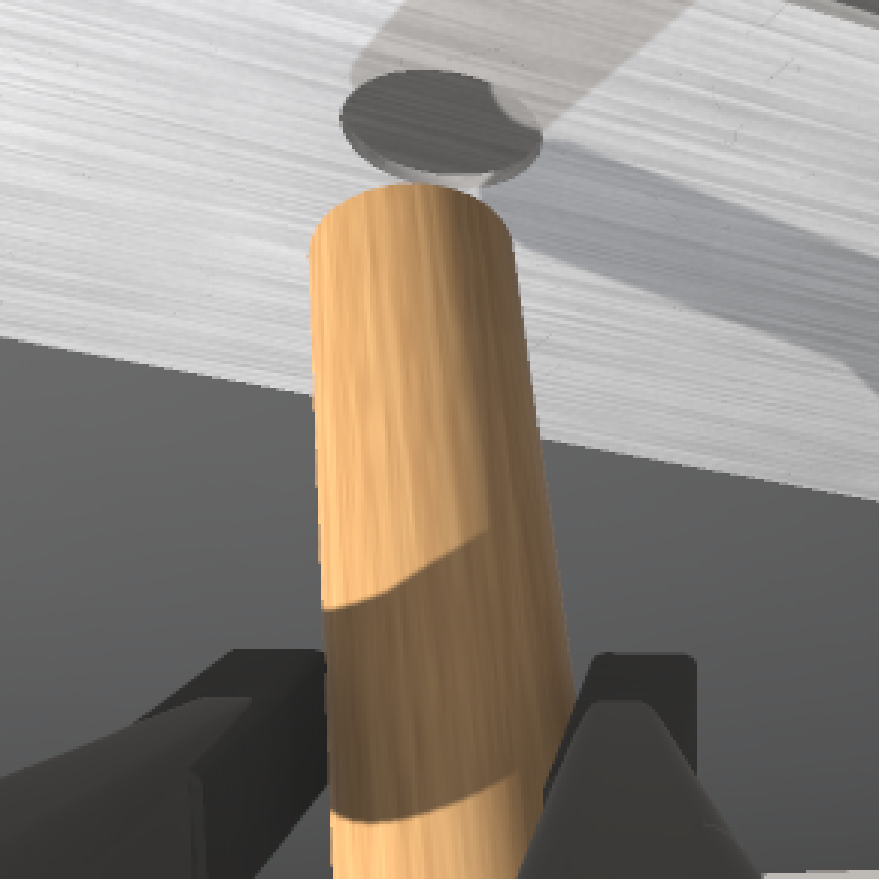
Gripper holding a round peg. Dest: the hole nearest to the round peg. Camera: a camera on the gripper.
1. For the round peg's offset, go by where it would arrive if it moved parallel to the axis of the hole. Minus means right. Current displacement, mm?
1.7 mm
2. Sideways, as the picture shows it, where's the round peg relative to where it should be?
Too far left
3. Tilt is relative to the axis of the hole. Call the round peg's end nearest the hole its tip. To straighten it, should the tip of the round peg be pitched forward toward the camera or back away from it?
The tip should be pitched forward toward the camera.
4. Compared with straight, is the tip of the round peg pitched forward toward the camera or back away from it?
The tip is pitched back away from the camera.
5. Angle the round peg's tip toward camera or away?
toward
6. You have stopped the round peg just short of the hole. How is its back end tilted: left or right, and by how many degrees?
Right, 8°
